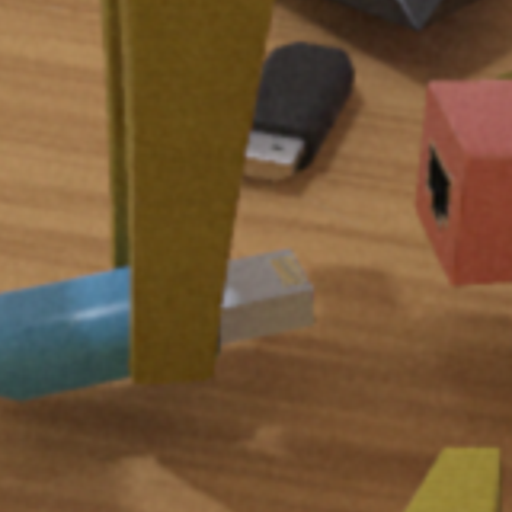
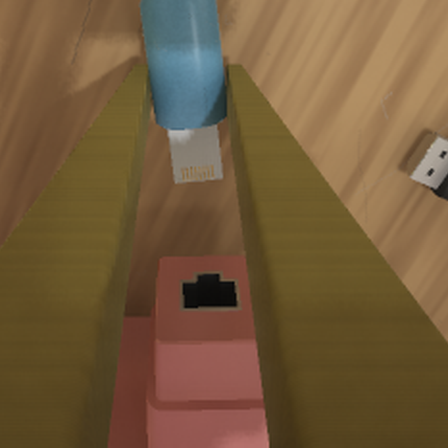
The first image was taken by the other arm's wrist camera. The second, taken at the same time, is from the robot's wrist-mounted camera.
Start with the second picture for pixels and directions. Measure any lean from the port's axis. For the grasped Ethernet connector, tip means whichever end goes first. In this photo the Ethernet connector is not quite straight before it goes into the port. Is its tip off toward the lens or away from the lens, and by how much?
Toward the lens, 5.2°
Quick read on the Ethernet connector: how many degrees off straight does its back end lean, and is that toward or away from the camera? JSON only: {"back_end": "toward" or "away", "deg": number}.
{"back_end": "away", "deg": 5.2}
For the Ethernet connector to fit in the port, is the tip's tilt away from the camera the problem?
No
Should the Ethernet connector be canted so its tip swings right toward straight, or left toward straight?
Left
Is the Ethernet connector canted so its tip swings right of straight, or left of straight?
Right
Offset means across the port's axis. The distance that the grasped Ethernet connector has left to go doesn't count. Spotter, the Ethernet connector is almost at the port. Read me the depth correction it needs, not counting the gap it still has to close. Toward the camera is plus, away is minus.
+15.8 mm
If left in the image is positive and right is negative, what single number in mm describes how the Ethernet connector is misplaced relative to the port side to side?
+2.8 mm
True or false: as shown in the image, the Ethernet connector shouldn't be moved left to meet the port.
True
